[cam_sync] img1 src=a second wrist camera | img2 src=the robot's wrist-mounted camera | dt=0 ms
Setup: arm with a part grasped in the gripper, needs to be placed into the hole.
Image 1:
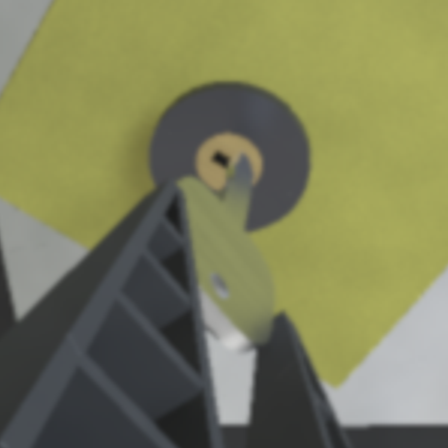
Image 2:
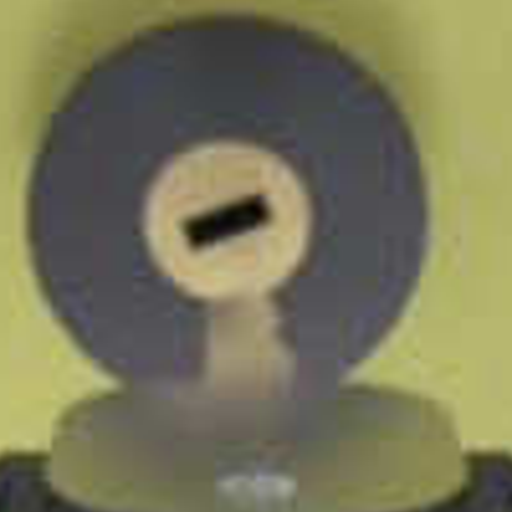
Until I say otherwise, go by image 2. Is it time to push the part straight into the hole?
Not yet. Twist the part 21 deg counterclockwise, as seen from its rear end. Shift the part 1.7 mm left and 4.7 mm up in the image. Then guide it straight in.
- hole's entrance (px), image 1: (228, 163)
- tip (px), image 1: (241, 157)
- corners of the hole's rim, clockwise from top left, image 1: (217, 149), (247, 168), (240, 178), (210, 159)
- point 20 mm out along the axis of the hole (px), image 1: (216, 218)
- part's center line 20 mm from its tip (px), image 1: (228, 213)
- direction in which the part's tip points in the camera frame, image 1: [0.12, -0.45, 0.89]
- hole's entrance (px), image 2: (227, 221)
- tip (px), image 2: (250, 303)
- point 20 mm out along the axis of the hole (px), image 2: (223, 296)
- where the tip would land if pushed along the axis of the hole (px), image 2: (250, 282)
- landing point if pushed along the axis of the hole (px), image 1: (243, 144)

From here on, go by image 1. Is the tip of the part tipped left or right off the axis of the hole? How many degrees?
right, 1 deg
